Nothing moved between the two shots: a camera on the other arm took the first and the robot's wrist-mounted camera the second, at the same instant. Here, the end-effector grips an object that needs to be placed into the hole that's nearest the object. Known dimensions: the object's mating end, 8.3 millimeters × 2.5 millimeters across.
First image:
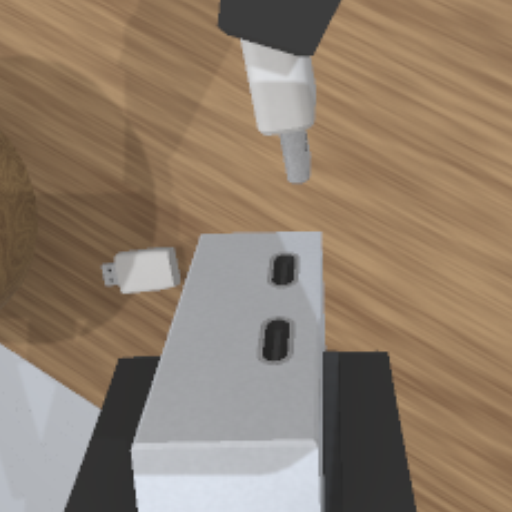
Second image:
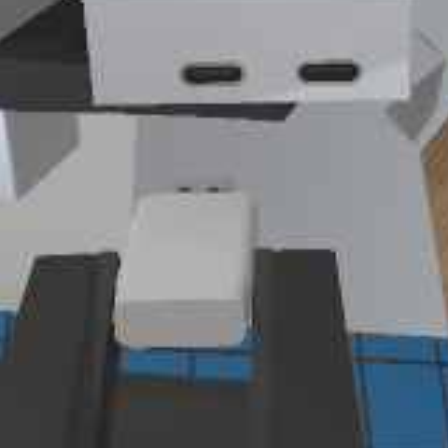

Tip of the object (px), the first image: (300, 170)
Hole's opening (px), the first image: (276, 339)
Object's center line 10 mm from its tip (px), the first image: (284, 87)
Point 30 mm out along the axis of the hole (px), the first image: (263, 105)
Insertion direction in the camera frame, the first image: [0.03, 0.96, 0.28]
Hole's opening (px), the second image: (212, 74)
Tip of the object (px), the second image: (201, 185)
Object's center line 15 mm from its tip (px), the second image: (191, 249)
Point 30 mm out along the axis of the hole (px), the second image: (195, 199)
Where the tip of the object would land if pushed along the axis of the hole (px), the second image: (213, 96)
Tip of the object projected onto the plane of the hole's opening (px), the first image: (307, 339)

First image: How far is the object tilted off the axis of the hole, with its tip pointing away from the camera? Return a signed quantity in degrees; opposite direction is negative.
-1

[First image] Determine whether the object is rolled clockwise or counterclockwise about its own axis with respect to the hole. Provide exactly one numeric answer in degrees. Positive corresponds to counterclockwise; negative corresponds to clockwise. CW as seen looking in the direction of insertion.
0

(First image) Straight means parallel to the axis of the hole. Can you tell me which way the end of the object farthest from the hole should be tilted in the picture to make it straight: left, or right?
Right

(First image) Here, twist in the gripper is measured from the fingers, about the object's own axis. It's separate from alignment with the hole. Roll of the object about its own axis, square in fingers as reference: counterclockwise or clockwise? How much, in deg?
0°

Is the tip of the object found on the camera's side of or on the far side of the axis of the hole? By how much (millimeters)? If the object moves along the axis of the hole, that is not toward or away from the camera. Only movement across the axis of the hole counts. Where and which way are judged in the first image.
0 mm

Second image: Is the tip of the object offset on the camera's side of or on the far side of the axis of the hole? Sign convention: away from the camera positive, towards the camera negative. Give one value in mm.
4

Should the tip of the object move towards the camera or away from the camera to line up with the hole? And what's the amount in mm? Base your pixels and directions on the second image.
4 mm towards
